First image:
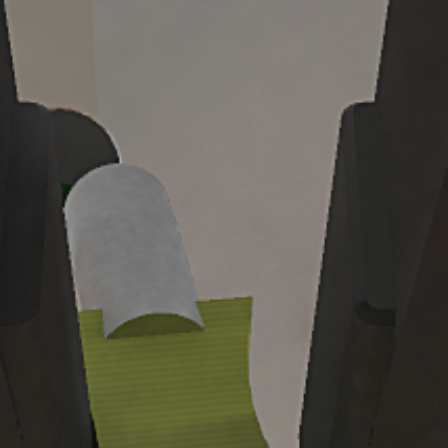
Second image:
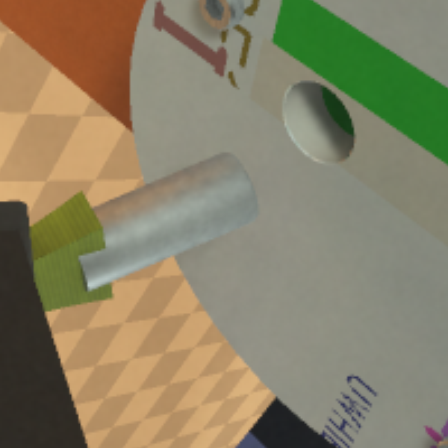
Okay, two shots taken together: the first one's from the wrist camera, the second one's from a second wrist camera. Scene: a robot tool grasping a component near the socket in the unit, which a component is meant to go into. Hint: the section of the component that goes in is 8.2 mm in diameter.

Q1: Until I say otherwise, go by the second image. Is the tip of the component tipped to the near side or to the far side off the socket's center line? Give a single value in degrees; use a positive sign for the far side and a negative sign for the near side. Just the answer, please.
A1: -16
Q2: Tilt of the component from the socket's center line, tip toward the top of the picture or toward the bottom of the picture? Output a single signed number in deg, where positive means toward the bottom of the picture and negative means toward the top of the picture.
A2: 8
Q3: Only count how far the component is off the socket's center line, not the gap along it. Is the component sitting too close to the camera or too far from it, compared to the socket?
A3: Too far
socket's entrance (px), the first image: (63, 169)
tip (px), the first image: (116, 211)
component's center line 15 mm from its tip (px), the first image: (145, 325)
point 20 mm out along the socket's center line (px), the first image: (37, 243)
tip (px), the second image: (240, 185)
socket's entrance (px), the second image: (317, 123)
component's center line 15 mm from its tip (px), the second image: (110, 240)
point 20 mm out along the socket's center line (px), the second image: (169, 210)
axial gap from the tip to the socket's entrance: 9 mm
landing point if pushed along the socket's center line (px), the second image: (300, 150)
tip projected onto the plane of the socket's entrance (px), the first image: (122, 181)
